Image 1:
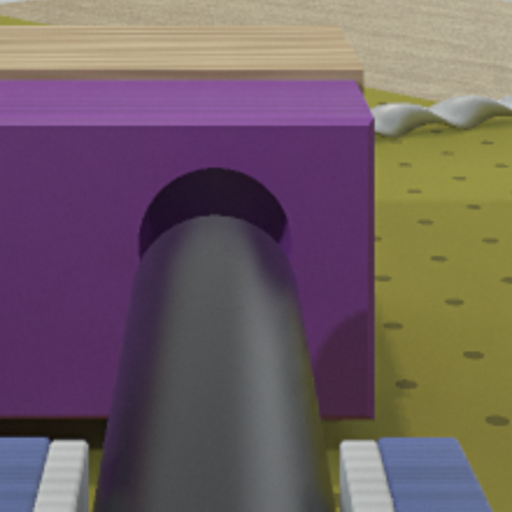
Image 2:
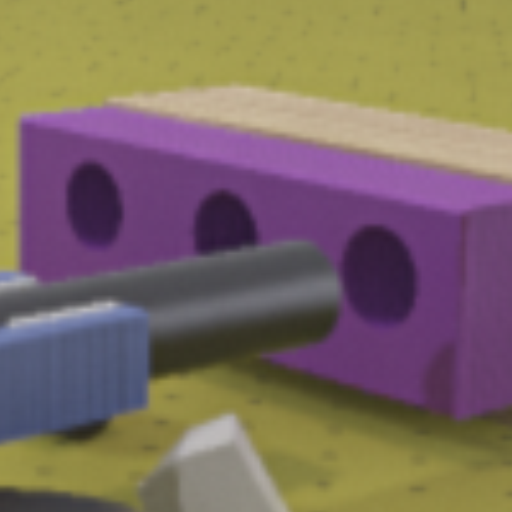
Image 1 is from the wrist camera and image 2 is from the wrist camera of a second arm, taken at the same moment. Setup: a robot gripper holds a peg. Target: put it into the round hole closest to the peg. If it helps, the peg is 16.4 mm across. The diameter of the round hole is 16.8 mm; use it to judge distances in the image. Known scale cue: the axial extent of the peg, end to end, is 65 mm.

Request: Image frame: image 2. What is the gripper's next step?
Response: It's lined up and straight, so slide it straight in.
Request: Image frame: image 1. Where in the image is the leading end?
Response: x=214, y=299
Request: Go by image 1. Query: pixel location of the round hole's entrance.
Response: x=215, y=244
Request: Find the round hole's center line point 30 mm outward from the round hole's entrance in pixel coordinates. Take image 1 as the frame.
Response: x=215, y=353
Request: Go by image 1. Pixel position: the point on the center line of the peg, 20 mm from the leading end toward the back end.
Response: x=214, y=386
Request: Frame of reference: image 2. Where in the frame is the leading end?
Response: x=303, y=292
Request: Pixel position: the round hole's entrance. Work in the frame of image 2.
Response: x=378, y=277
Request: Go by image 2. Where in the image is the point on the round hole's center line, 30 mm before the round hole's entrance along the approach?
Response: x=237, y=305
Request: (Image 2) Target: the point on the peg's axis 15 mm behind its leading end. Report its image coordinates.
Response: x=230, y=307
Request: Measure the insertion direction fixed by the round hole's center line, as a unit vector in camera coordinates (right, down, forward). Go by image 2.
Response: [0.75, -0.13, 0.65]
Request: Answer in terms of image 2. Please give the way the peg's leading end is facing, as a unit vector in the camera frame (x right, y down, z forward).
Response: [0.75, -0.13, 0.65]
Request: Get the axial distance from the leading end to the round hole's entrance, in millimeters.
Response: 16.5
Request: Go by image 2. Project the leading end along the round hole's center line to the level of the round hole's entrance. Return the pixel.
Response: x=378, y=278
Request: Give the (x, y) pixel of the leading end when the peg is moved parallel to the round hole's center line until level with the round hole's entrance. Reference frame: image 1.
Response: x=214, y=245
